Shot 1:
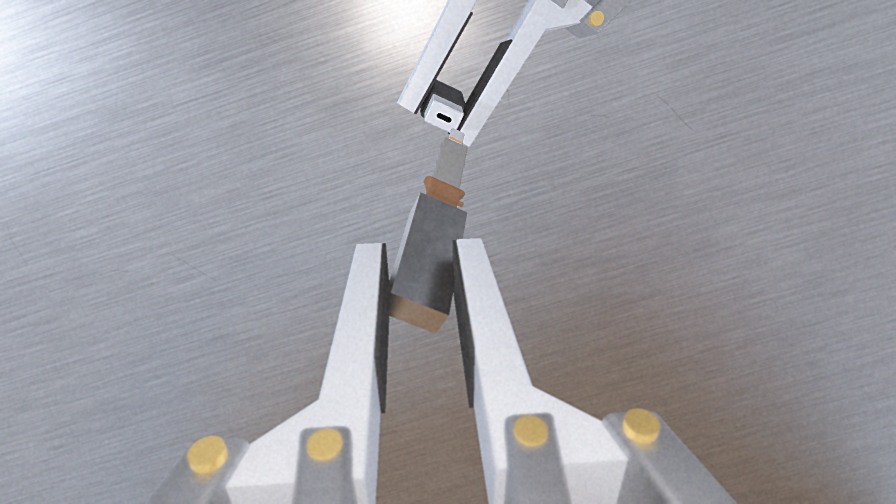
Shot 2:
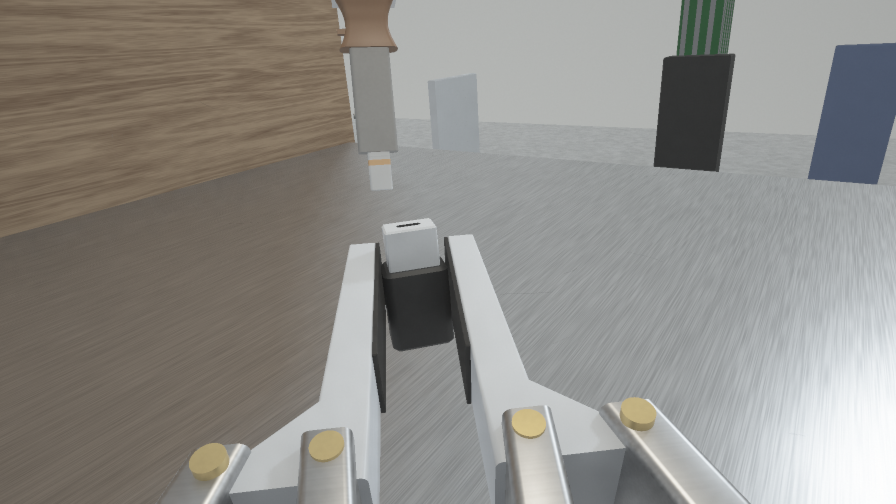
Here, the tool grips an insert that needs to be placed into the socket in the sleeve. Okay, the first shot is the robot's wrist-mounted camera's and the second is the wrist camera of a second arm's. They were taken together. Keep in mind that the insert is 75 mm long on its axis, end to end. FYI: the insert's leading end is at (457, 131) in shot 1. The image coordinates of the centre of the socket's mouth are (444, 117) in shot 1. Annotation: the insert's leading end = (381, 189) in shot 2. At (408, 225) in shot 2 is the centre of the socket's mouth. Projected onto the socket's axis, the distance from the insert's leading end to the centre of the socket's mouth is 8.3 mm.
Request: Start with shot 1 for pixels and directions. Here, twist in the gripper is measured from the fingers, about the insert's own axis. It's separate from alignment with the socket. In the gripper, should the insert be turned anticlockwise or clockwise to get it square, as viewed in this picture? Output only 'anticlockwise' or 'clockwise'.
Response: anticlockwise

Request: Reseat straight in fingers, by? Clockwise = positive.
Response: -23°

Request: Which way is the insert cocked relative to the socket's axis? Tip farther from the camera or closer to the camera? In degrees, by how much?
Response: 12° closer

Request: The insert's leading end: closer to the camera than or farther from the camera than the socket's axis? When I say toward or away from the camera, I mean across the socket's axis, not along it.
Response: farther

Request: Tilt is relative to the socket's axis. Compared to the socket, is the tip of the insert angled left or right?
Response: Right.

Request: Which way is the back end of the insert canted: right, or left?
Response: It's canted left.
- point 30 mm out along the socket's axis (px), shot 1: (447, 147)
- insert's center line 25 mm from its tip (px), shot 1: (446, 178)
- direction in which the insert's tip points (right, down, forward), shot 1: [0.14, -0.69, 0.71]
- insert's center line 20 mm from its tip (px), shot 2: (373, 95)
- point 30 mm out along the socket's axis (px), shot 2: (390, 79)
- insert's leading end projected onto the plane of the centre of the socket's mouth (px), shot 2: (386, 227)
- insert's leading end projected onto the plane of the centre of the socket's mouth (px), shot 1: (456, 124)

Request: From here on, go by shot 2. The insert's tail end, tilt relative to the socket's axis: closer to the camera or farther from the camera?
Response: farther

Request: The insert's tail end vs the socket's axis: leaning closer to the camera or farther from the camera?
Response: farther
